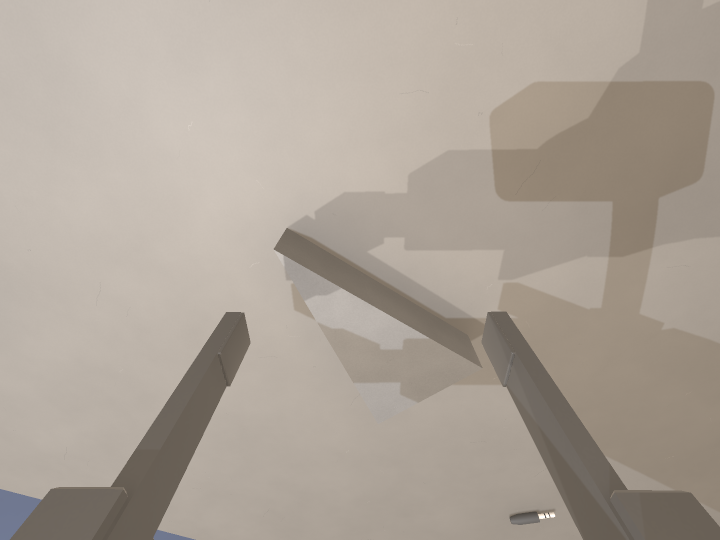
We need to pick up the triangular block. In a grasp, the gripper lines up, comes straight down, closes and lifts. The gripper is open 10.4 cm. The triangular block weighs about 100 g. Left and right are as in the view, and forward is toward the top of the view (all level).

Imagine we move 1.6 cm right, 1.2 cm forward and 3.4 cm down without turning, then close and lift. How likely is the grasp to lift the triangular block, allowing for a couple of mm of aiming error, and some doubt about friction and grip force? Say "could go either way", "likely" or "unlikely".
could go either way
